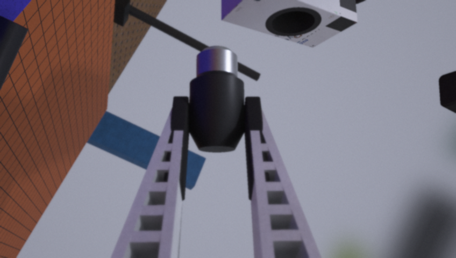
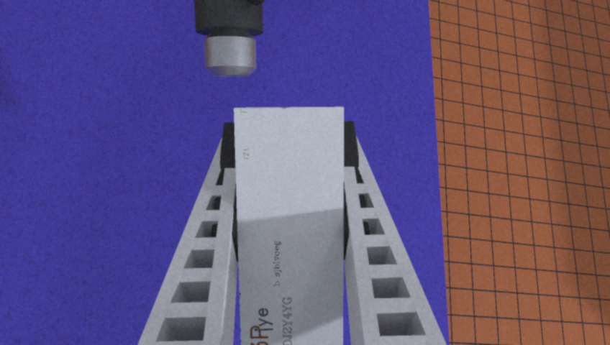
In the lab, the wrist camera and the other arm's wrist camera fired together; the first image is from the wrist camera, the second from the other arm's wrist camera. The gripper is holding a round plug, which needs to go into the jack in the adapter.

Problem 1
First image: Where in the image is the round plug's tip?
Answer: (216, 52)

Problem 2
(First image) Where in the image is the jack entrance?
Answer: (293, 22)

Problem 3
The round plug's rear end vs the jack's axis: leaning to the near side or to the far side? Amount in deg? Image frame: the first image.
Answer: 0.0°

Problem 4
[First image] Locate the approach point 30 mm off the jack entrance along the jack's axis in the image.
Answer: (296, 92)

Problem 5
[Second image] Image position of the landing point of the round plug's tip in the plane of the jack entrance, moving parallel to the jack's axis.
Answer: (232, 109)

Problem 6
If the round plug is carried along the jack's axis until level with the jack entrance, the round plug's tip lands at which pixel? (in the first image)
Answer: (217, 28)

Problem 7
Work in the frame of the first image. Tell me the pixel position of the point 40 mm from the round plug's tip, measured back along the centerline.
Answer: (216, 147)

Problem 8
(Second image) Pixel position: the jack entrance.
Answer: (288, 108)

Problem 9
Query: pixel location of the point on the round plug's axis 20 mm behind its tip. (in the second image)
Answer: (229, 13)

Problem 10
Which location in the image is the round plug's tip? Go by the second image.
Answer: (231, 76)

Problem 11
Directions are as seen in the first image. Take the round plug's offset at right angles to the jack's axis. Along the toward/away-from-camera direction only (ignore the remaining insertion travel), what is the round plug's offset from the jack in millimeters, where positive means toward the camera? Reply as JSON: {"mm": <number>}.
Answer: {"mm": -1}

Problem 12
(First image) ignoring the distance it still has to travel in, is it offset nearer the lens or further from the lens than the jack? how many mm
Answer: further from the lens, 1 mm

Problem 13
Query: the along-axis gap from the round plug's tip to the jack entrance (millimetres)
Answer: 11 mm

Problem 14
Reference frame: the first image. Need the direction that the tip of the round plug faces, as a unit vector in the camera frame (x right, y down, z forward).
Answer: [-0.01, -0.98, 0.22]

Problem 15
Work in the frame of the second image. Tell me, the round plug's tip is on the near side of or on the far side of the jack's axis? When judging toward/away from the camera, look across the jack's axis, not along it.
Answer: far side

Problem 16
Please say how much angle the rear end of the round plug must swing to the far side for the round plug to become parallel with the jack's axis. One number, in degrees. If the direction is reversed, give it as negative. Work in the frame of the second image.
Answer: 0.0
